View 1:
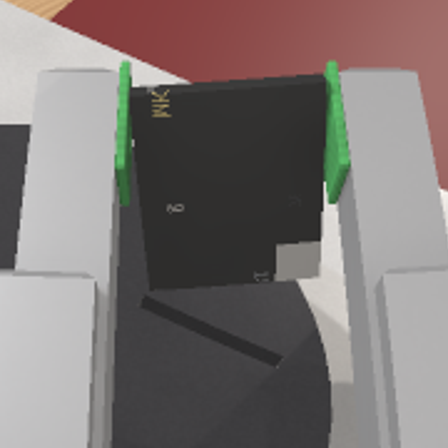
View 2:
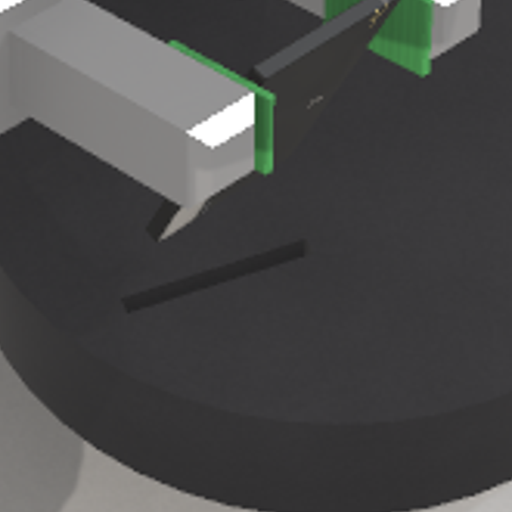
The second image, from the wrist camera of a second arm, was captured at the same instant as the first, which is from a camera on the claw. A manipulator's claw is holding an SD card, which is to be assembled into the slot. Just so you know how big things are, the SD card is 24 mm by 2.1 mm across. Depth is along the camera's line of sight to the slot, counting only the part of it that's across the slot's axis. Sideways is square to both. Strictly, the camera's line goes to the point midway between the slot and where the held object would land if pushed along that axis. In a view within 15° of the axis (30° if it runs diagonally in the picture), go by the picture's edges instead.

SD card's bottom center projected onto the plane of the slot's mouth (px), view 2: (217, 276)
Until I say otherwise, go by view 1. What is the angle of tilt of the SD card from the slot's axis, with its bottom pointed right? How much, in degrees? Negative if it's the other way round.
19.0
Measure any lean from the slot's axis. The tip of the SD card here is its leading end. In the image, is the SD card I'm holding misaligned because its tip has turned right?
Yes
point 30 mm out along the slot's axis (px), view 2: (219, 114)
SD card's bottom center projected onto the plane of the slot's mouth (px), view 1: (210, 331)
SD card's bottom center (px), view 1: (234, 281)
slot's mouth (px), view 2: (217, 275)
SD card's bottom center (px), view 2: (218, 192)
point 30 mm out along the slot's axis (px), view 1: (258, 227)
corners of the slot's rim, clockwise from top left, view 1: (143, 294), (283, 356), (278, 368), (137, 305)
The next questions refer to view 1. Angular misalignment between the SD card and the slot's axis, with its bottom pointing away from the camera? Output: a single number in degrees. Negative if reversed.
-10.7
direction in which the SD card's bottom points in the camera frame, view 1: [0.06, 0.91, 0.41]
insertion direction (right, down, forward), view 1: [-0.18, 0.74, 0.65]
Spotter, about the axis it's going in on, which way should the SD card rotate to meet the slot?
Clockwise
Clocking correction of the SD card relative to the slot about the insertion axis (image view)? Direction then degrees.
CW 23.8 deg
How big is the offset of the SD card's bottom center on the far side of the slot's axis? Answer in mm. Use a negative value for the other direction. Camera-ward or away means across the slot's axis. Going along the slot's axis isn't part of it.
0.1
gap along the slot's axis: 16.1 mm
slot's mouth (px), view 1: (210, 331)
